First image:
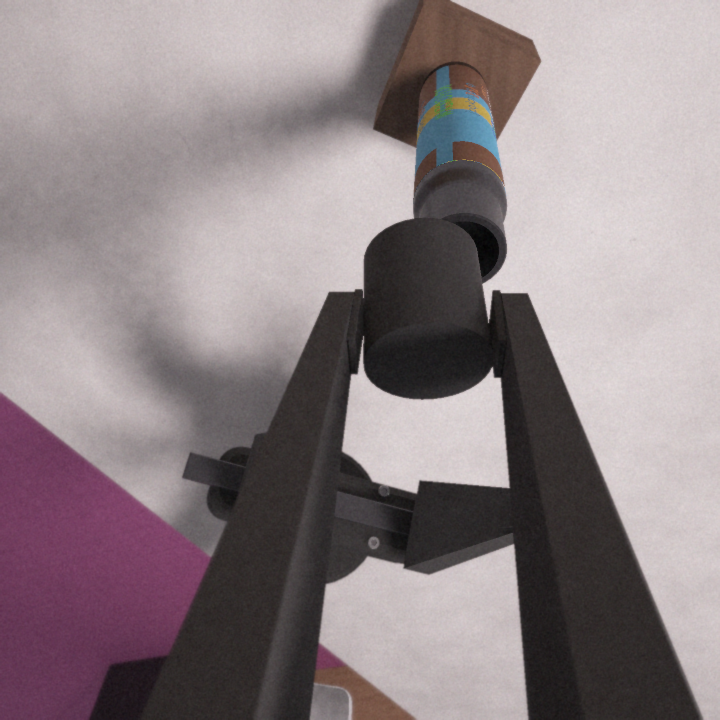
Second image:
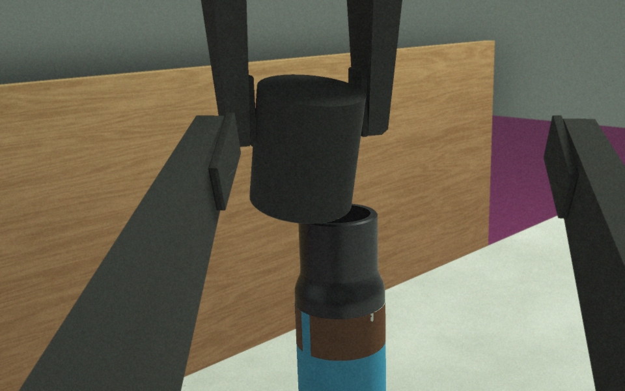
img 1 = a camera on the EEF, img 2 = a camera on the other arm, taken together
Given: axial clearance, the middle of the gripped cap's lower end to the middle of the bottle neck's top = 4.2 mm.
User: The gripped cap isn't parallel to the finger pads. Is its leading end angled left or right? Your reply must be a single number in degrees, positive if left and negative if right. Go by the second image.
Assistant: 4
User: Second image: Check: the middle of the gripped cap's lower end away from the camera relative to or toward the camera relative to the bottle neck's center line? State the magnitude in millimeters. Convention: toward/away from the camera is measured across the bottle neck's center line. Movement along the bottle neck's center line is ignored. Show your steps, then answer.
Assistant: The second image: leading end at (300, 200), bottle neck at (337, 213)
The first image: leading end at (420, 261), bottle neck at (462, 253)
Let g be the gap along the axis, d the offset away from the second image's camera, and s the offset to the right in the second image
s ≈ -9.4 mm
In the second image it looks 3.4 mm out along the axis: 0.96 g + 0.28 d + 0.01 s = 3.4
In the first image it looks 0.9 mm out along the axis: 0.53 g - 0.78 d + 0.33 s = 0.9
Solving: g = 4.3 mm, d = -2.2 mm
=> 2.2 mm toward
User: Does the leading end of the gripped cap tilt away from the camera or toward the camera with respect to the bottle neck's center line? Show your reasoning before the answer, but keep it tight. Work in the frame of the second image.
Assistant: If it were straight, the gripped cap would be seen about 75° from end-on
It's seen about 65° from end-on
Its tail end leans 75 - 65 = 10° toward the camera, so its leading end points away from the camera
=> Away
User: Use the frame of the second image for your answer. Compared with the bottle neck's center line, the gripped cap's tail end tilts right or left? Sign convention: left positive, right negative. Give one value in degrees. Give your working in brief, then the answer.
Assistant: Leading end at (300, 200)
20 mm back along its center line: (308, 126)
If it were straight, that would be at (297, 122)
The difference has a component of 10.7 px right
At about 4.1 px/mm, that's 10.7 / 4.1 = 2.6 mm
Its tail end leans asin(2.6 / 20) = 7° that way, so its leading end points left
=> -7
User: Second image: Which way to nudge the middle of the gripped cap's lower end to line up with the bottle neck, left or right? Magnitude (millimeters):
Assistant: 9.4 mm right
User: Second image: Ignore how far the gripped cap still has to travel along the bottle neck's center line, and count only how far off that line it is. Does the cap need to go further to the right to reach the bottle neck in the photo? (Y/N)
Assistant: Y
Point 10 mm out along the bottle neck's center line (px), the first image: (463, 278)
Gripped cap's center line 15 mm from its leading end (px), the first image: (424, 310)
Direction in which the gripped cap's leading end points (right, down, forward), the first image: [0.00, -0.80, 0.60]
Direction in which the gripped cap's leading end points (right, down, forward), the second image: [-0.10, 0.91, 0.41]
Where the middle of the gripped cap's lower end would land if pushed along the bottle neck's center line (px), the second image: (301, 216)
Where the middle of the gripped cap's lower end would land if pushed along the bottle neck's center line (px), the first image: (420, 251)
